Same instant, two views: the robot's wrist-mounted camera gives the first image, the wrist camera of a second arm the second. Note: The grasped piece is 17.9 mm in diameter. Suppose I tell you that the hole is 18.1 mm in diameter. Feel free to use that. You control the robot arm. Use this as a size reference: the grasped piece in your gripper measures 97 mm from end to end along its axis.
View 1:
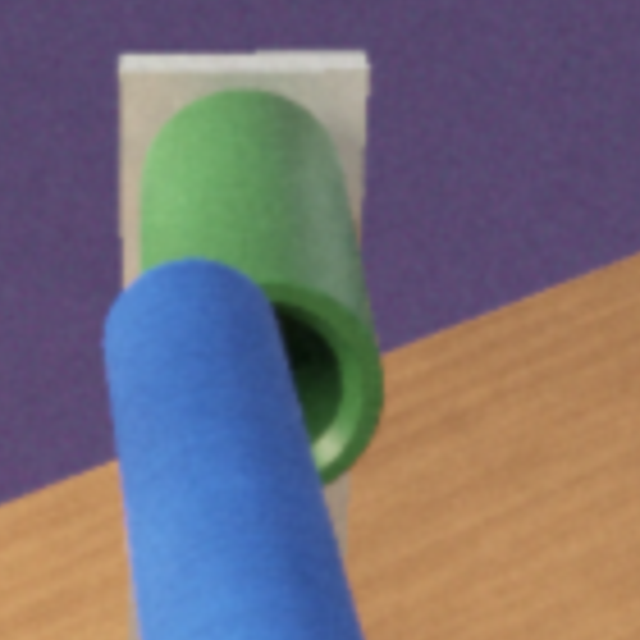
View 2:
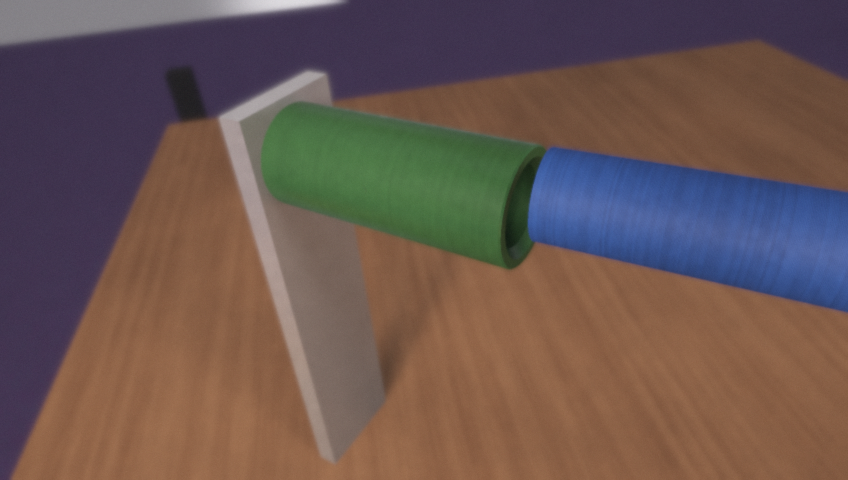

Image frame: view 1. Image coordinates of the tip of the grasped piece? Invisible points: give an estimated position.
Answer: [190, 340]
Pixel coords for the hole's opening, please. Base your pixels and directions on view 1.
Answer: [261, 396]
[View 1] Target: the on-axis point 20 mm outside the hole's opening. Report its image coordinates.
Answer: [268, 481]
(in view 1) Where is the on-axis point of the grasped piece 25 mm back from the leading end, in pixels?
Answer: [212, 450]
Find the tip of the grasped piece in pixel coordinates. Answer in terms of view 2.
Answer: [544, 194]
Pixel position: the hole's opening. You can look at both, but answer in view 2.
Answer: [527, 208]
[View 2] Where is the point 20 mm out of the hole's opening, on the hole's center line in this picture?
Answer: [624, 231]
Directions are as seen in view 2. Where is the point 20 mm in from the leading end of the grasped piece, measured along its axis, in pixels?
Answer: [657, 216]
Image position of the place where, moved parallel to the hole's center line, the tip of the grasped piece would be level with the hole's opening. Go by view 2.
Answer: [512, 187]
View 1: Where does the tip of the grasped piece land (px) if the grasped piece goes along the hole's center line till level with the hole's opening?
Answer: [189, 315]
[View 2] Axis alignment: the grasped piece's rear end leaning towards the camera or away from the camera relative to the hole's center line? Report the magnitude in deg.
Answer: 4° away
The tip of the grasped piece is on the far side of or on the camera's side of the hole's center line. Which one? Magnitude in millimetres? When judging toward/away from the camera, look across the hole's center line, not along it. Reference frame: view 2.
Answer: 12 mm to the camera's side
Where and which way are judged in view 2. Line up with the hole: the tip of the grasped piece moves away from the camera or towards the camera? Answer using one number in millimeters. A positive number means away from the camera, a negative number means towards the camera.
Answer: 12
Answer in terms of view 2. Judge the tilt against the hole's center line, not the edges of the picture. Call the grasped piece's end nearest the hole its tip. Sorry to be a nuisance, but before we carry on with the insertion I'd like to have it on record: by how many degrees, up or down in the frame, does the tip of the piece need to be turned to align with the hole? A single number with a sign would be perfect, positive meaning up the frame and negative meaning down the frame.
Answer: +2°
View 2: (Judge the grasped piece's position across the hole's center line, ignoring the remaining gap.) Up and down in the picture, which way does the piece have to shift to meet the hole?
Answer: Down
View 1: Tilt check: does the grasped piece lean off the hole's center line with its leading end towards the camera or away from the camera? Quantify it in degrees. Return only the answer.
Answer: 1° towards
